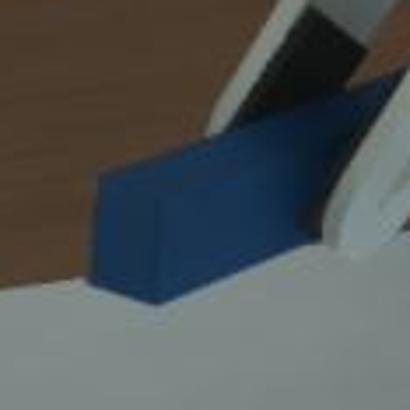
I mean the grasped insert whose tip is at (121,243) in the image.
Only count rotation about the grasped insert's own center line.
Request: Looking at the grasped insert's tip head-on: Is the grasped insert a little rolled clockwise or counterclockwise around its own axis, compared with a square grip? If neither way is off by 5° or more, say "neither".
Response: Counterclockwise

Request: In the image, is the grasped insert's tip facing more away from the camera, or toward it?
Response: Toward

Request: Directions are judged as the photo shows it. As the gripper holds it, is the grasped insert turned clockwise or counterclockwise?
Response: Counterclockwise

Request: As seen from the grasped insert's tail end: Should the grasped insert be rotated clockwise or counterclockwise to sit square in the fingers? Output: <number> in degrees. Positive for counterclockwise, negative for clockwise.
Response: +18
